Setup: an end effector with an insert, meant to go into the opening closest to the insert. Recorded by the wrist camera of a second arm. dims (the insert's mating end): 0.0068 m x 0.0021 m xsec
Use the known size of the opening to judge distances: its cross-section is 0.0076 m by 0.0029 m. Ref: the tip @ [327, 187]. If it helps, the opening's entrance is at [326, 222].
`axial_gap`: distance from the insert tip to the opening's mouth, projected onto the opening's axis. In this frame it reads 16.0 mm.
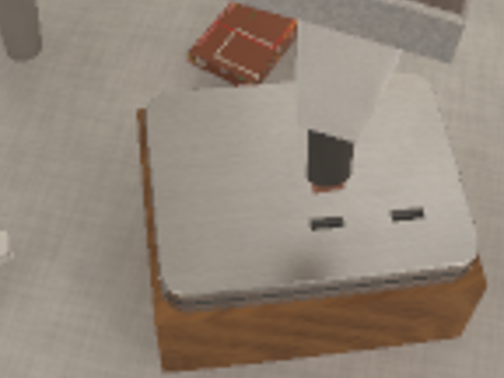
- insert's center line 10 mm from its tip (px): [329, 161]
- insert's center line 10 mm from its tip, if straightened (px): [332, 161]
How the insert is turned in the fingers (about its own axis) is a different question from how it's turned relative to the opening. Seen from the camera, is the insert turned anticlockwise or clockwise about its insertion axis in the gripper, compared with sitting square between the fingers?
Anticlockwise
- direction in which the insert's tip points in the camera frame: [0.02, 0.55, 0.84]
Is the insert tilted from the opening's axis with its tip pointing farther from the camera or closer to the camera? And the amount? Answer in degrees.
1° farther
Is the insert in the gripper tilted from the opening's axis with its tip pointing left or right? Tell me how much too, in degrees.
3° right
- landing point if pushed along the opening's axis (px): [320, 225]
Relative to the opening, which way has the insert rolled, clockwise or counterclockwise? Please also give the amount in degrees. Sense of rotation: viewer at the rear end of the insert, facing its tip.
Hard to tell from this view: somewhere between 15° clockwise and 17° counterclockwise. A closer look or another angle would help.
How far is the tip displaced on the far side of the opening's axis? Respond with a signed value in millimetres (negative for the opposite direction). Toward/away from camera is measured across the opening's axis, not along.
-1.1
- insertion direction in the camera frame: [-0.04, 0.55, 0.83]
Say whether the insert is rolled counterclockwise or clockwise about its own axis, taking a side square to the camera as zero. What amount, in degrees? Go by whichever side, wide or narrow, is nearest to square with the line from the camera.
Unclear from this view: probably between 1° clockwise and 32° counterclockwise. A closer look or another angle would help.
